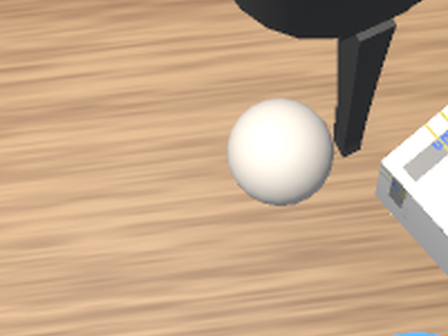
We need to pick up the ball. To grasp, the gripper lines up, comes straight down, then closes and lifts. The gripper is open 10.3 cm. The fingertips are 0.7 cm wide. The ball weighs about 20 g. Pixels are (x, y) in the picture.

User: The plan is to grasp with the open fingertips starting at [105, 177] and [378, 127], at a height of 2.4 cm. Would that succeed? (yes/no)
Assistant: yes
